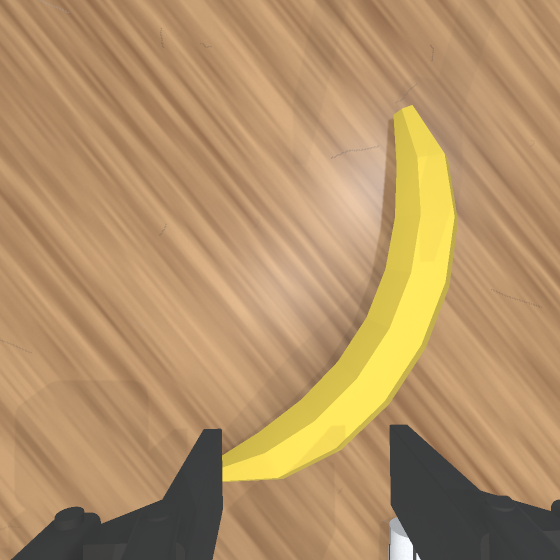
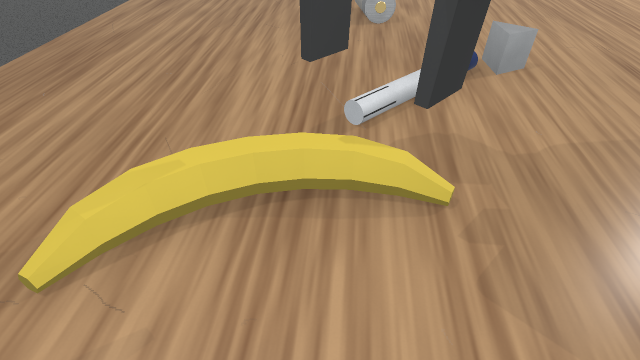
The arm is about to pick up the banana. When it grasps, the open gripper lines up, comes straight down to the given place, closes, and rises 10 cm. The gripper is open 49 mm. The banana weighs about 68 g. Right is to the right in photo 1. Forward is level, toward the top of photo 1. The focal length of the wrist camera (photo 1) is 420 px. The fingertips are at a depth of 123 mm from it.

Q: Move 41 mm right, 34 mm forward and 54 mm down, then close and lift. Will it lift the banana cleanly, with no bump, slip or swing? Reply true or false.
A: true

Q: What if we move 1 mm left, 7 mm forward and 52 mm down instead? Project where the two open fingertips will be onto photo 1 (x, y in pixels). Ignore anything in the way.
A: [233, 396] and [350, 394]

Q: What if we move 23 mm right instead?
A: [300, 468] and [466, 464]

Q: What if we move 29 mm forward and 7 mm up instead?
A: [219, 376] and [397, 373]

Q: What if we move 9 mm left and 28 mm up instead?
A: [168, 525] and [385, 518]

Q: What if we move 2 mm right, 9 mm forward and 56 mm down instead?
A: [241, 390] and [357, 388]
